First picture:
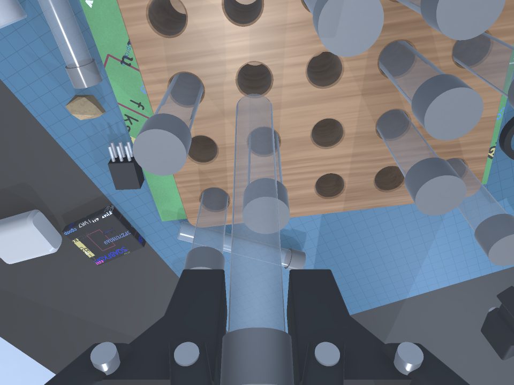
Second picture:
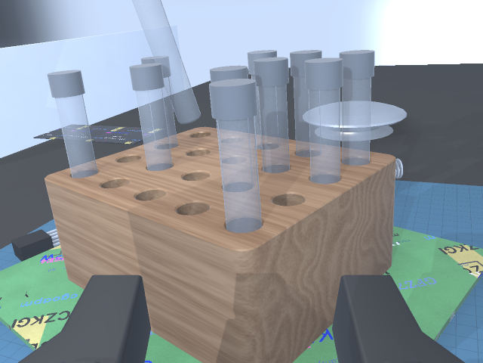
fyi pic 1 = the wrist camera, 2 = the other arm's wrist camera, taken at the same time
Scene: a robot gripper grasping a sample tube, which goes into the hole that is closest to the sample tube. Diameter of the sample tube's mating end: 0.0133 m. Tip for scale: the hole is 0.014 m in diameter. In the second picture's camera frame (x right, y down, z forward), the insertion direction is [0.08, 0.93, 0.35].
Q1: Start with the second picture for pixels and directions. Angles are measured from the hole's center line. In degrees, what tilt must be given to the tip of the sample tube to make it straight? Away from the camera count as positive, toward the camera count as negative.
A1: -9°
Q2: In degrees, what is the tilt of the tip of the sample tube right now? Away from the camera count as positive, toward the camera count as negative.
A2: +9°
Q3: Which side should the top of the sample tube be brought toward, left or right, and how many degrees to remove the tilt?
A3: Right, 13°
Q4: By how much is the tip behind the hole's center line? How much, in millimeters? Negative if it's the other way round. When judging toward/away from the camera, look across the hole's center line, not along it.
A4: -2
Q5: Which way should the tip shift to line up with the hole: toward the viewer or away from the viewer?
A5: Away
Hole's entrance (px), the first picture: (254, 80)
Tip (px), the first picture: (254, 107)
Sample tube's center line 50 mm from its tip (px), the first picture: (255, 218)
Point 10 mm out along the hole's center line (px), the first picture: (254, 89)
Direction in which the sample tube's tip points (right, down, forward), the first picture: [-0.01, -0.77, 0.63]
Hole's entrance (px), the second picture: (198, 152)
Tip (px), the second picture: (189, 118)
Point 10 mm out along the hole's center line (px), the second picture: (196, 135)
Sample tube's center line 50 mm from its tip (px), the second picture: (157, 30)
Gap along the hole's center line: 20 mm
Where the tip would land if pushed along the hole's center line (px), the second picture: (193, 153)
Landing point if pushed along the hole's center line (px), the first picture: (254, 87)
